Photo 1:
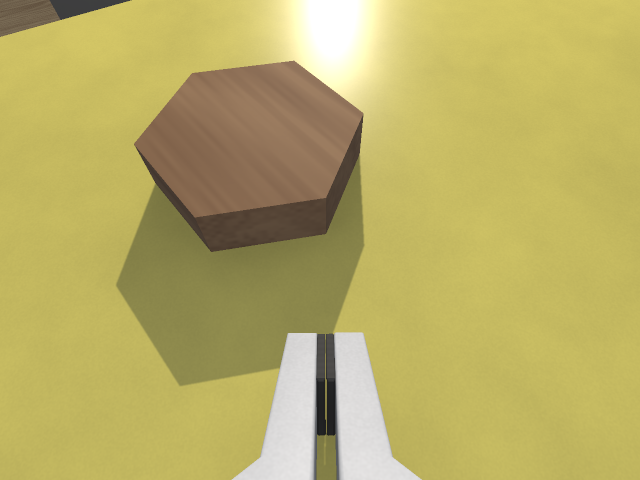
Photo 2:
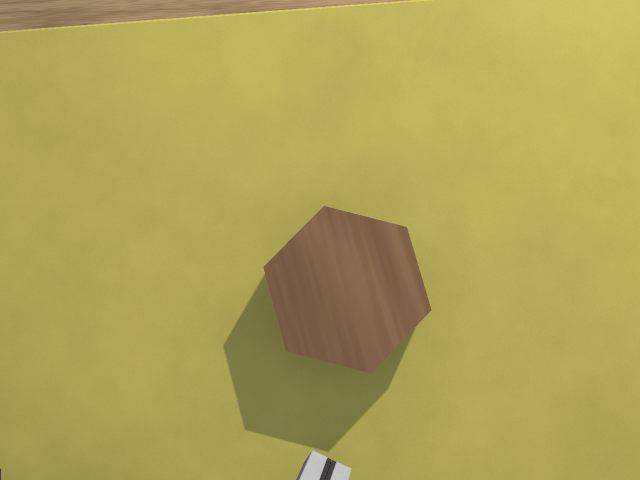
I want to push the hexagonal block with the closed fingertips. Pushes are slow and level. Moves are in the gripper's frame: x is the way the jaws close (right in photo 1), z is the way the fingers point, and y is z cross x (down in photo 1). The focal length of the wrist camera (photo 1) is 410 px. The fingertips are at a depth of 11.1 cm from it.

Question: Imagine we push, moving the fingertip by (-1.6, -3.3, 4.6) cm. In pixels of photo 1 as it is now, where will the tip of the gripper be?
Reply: (277, 194)

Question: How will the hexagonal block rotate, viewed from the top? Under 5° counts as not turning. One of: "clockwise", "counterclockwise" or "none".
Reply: none

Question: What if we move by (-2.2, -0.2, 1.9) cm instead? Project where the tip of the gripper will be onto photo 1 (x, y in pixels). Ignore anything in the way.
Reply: (256, 313)

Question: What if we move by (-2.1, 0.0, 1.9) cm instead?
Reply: (257, 319)
